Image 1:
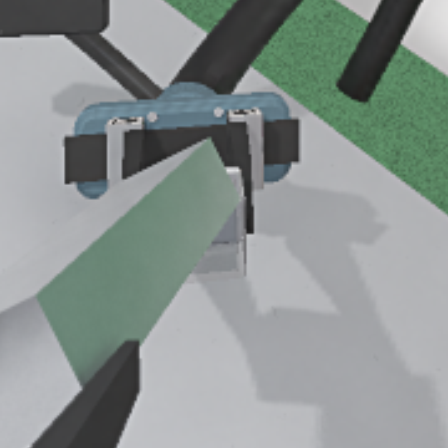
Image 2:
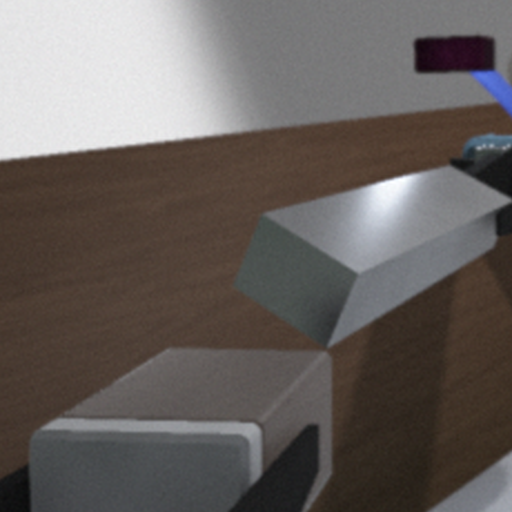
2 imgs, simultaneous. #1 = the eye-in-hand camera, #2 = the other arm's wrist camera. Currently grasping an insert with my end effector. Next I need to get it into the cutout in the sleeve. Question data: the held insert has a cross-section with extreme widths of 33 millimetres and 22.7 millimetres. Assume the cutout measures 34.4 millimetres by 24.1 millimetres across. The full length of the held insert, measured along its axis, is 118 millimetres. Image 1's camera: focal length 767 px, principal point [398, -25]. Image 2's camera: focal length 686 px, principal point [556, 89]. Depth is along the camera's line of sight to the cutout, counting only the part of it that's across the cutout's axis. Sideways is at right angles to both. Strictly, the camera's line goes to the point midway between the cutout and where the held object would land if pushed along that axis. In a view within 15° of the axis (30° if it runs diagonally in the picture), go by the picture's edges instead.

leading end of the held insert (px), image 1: [179, 191]
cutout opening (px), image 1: [188, 241]
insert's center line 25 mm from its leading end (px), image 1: [155, 216]
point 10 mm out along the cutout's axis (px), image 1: [187, 252]
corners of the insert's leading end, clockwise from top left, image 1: [119, 182], [209, 137], [240, 199], [150, 244]
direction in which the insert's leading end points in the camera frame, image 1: [0.01, -0.02, 1.00]
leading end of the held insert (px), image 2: [293, 280]
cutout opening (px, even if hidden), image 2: [246, 413]
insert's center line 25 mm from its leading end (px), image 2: [347, 257]
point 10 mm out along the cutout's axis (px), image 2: [266, 394]
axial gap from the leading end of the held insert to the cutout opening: 23.0 mm
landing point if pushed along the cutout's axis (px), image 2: [251, 307]
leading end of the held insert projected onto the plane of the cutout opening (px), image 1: [182, 172]

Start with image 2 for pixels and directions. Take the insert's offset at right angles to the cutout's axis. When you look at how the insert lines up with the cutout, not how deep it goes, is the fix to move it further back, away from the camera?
Yes

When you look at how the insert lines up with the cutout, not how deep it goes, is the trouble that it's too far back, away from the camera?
No

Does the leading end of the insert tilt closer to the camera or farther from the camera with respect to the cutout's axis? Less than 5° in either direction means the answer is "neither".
farther

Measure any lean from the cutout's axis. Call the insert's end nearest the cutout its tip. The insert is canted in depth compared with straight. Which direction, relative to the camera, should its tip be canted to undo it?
Toward the camera

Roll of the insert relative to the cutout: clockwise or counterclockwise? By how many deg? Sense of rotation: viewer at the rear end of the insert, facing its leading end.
25° counterclockwise

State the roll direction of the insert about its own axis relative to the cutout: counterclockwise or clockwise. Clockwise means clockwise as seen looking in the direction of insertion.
counterclockwise

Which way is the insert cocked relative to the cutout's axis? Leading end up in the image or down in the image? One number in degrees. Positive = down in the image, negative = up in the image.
-9

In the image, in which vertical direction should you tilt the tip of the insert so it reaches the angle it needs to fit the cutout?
Down

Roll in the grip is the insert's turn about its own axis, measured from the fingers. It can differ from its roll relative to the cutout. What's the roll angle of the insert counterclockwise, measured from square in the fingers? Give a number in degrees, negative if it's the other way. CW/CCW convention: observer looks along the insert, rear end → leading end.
25
